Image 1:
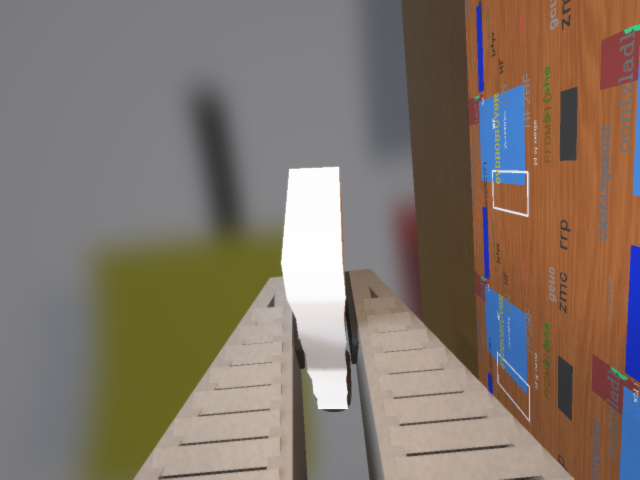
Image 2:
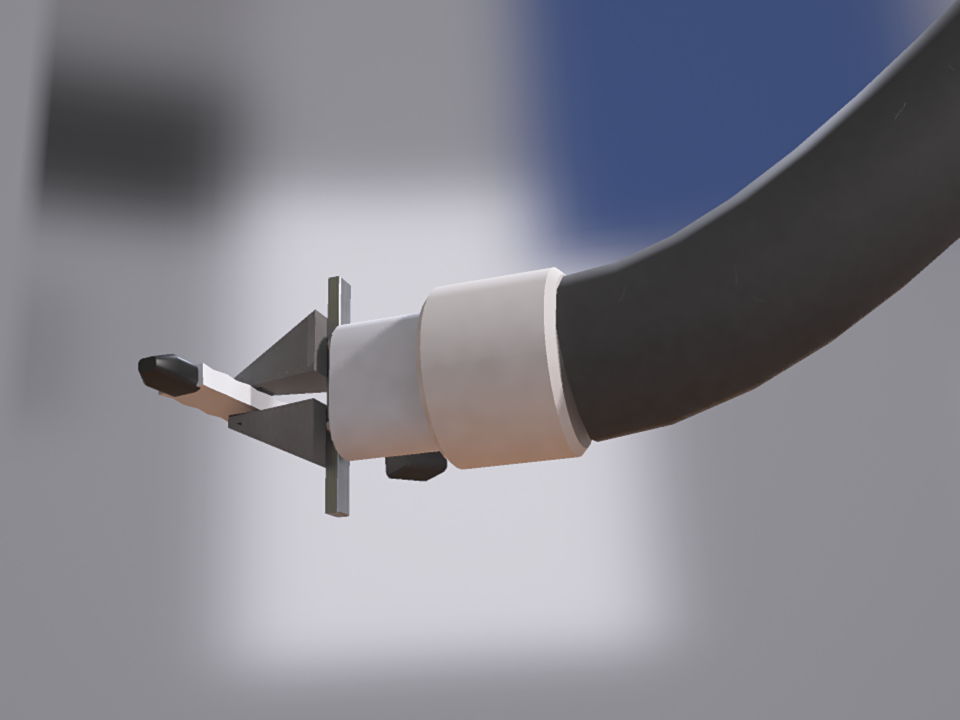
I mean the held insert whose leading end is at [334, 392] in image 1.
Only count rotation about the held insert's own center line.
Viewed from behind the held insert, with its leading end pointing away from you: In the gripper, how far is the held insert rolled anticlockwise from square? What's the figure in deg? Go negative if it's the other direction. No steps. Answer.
-5

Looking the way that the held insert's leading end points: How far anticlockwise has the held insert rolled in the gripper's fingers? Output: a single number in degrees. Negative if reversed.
-5

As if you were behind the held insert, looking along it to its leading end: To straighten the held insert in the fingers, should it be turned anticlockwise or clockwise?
anticlockwise
